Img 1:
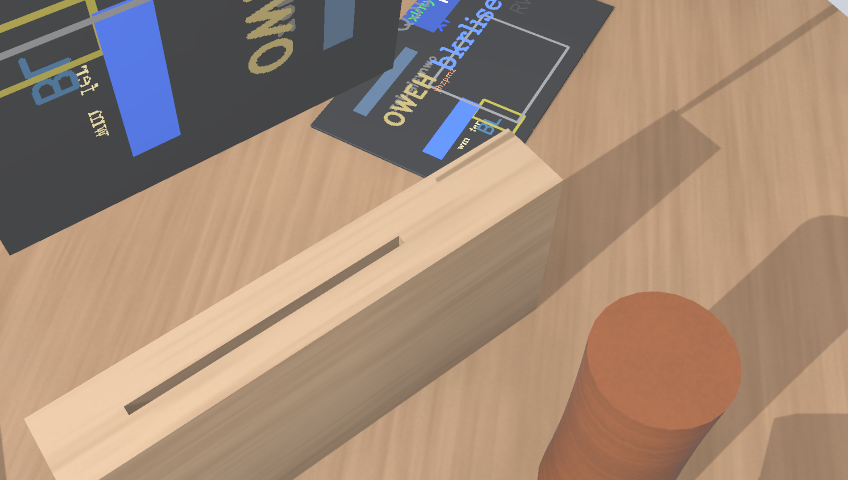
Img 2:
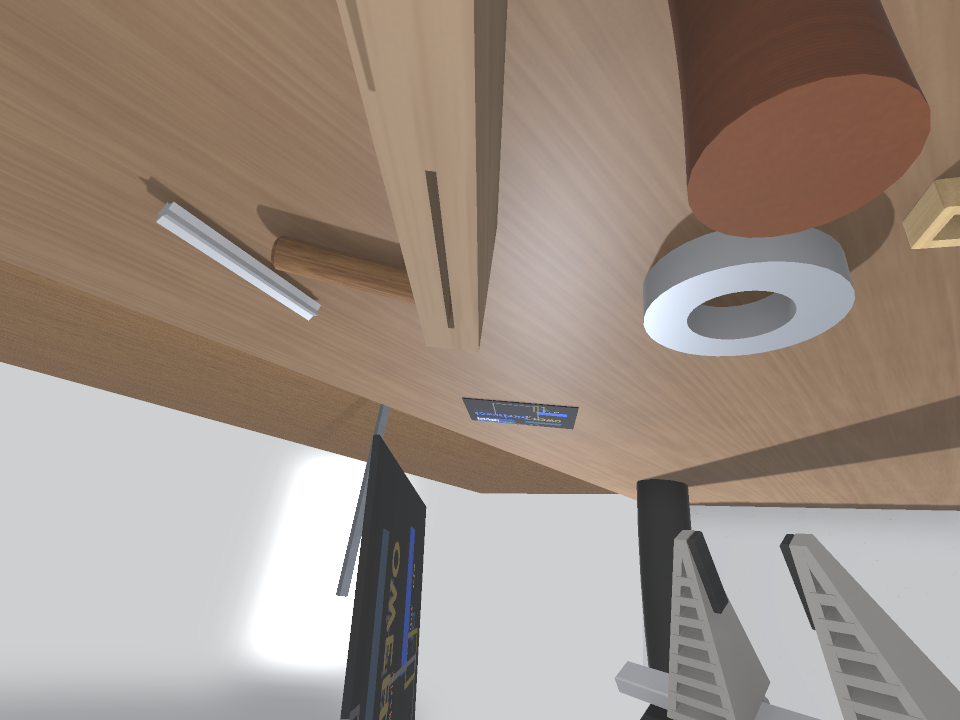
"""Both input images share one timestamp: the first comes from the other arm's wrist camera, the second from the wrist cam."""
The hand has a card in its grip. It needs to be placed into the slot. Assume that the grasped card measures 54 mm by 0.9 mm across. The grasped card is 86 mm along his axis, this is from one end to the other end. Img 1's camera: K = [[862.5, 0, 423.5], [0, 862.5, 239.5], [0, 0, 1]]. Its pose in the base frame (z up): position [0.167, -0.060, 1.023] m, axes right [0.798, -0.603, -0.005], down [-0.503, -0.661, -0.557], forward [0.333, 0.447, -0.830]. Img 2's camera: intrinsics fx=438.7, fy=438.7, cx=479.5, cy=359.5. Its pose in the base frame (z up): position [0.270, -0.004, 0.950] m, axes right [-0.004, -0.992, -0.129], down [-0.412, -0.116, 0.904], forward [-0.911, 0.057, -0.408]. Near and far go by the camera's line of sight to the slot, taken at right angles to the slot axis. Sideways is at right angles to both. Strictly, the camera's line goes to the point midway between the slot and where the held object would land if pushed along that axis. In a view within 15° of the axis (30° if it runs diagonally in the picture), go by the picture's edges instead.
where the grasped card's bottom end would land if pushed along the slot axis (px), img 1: (273, 325)
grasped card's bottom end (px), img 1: (217, 151)
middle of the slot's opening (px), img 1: (272, 319)
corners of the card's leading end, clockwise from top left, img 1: (18, 245), (380, 68), (384, 73), (22, 250)
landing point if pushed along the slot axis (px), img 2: (448, 271)
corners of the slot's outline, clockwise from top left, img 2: (425, 172), (436, 173), (454, 327), (447, 327)
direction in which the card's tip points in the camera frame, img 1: [-0.12, 0.50, 0.86]
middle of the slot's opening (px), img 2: (443, 269)
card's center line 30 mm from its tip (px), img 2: (392, 683)
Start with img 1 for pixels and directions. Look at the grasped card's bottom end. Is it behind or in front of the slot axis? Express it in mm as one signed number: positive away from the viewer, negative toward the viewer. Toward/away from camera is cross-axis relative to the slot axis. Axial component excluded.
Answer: -1
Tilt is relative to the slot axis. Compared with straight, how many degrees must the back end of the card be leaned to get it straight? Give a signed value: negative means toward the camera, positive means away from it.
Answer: +6.2°
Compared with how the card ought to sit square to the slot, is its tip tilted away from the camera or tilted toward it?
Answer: Away from the camera
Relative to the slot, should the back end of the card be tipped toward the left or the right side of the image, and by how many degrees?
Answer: Toward the left side, 5.3 degrees
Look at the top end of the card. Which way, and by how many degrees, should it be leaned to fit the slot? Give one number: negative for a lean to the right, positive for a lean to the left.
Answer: +5.3°
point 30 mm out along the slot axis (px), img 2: (418, 395)
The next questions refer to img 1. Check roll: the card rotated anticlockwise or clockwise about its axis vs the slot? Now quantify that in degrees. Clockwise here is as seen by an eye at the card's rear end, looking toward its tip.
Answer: 0.0°
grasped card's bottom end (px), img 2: (407, 480)
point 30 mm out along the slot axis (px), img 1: (240, 218)
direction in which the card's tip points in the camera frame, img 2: [0.00, -0.89, 0.46]
